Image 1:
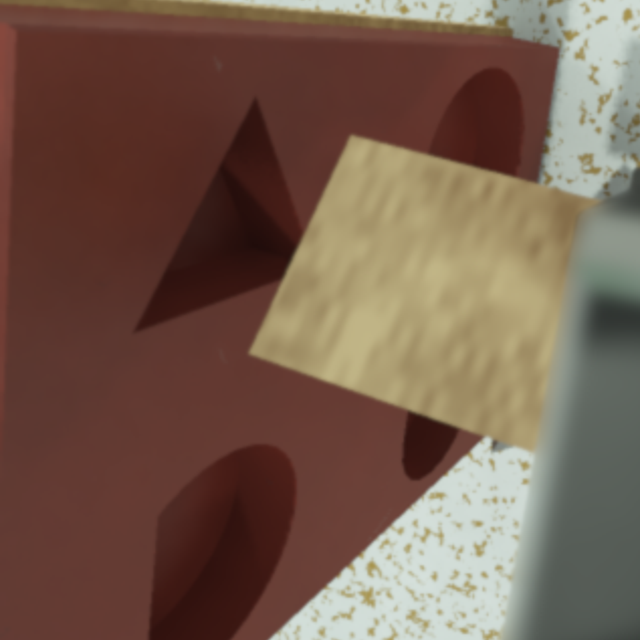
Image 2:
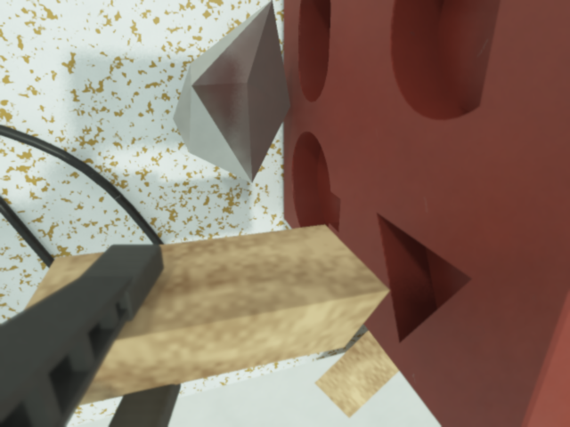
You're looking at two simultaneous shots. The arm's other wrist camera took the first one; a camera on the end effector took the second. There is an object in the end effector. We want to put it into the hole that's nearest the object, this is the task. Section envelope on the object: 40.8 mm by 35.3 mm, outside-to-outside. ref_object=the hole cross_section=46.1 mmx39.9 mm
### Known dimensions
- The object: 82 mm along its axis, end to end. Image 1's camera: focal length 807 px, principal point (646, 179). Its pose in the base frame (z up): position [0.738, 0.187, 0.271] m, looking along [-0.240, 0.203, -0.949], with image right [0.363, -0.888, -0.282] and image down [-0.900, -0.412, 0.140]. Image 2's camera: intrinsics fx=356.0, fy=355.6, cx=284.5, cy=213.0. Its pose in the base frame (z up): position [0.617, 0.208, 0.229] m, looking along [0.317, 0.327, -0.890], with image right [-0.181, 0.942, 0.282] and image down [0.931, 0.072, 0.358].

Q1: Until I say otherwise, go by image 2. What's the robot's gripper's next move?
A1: It's lined up and straight, so guide it straight in.
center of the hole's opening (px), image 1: (242, 231)
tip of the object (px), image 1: (336, 258)
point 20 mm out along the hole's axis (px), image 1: (330, 258)
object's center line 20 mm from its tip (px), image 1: (430, 286)
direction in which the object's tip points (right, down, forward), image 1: [-0.94, -0.24, 0.24]
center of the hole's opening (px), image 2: (409, 276)
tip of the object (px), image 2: (348, 286)
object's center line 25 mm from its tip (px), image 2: (268, 300)
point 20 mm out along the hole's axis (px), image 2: (352, 287)
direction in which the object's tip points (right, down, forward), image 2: [0.96, -0.11, 0.26]
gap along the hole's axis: 21 mm
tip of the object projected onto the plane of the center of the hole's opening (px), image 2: (408, 275)
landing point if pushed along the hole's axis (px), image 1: (245, 230)
